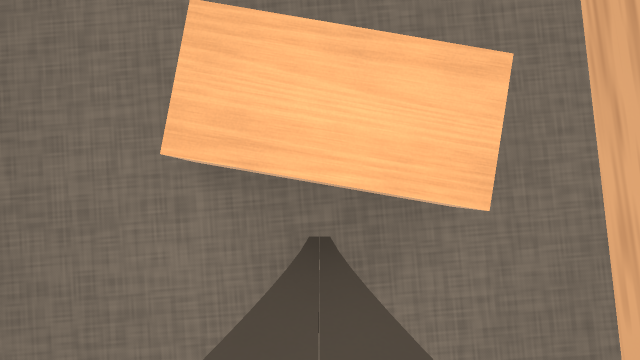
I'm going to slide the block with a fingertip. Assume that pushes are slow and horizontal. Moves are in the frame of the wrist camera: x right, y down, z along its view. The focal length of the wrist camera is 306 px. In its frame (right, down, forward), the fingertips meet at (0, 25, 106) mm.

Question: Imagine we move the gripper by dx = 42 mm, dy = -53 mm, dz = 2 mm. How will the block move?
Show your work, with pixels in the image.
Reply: The push goes from (319, 252) to (437, 101).
In the image, it goes mostly up.
The center of mass is at (335, 114). Projected to the push's height, it's at (334, 118).
The push's line passes right of the center of mass.
Pushing up, right of the center of mass, turns it counterclockwise.
Answer: It slides, and turns counterclockwise by about 40° (seen from above).
